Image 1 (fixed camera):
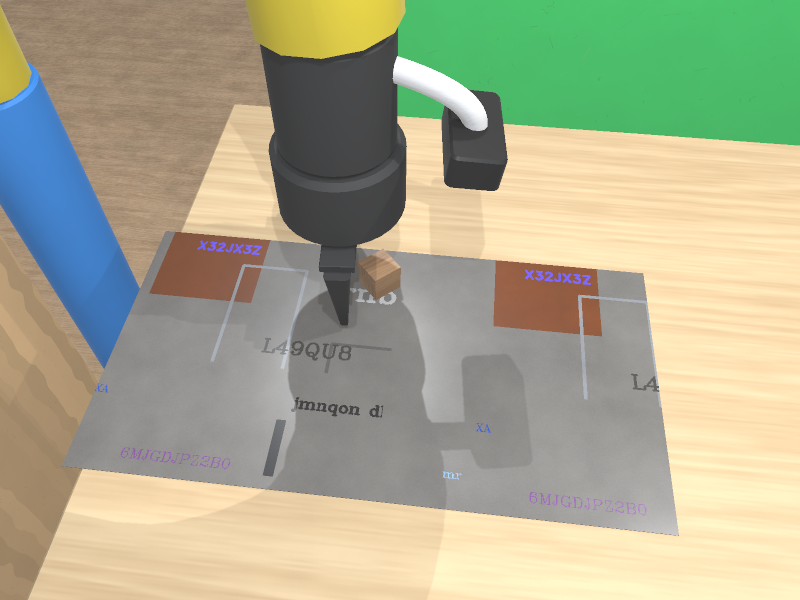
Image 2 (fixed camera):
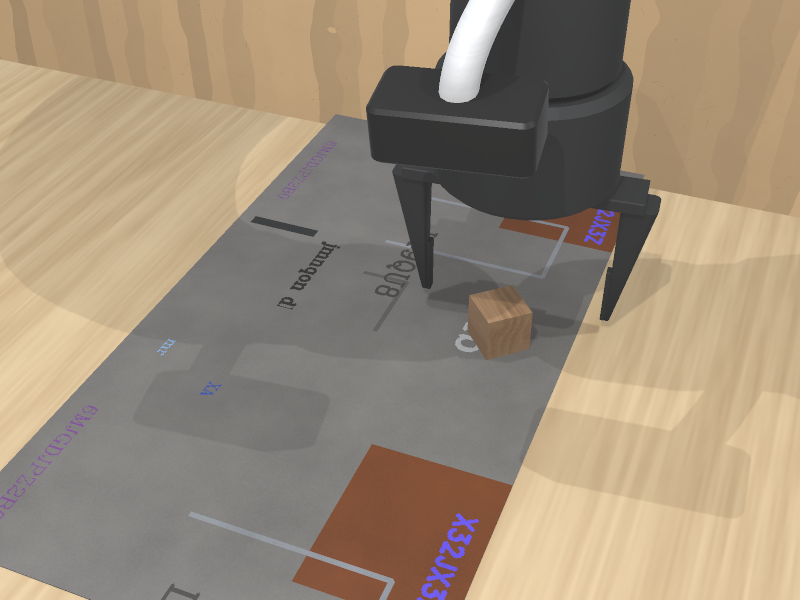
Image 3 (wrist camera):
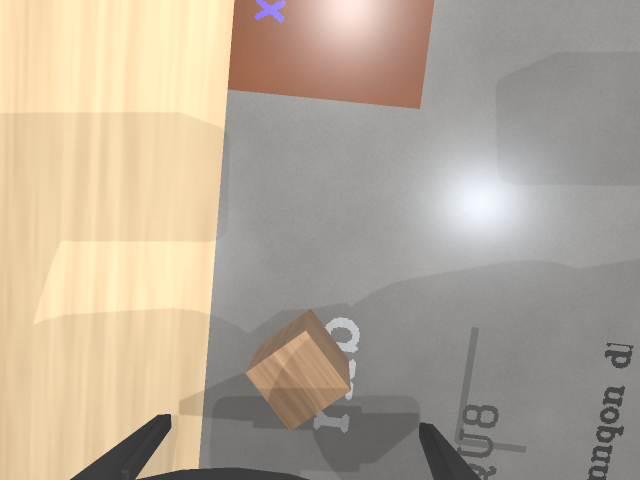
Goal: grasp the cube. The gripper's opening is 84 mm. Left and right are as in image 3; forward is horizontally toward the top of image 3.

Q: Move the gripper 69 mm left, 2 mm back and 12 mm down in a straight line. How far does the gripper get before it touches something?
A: About 40 mm
